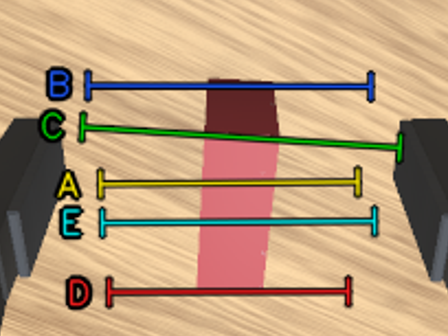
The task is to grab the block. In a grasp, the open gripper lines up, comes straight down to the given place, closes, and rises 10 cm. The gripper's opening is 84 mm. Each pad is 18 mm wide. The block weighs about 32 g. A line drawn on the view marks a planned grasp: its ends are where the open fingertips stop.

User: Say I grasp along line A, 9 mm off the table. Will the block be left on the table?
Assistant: No.
